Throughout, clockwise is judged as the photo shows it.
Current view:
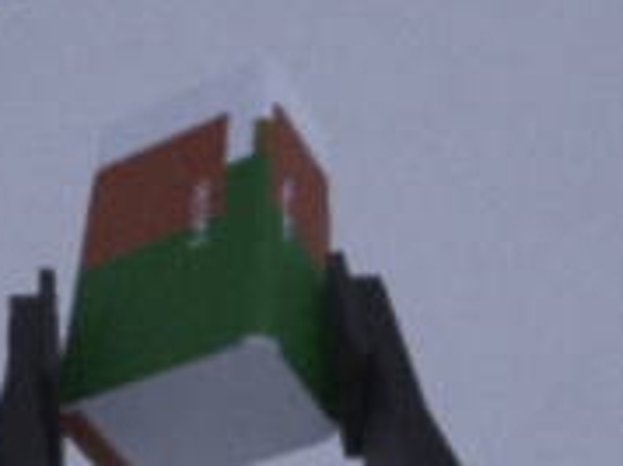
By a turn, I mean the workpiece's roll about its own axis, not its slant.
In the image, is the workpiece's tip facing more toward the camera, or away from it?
Away
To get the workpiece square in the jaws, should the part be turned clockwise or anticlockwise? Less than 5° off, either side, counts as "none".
Clockwise
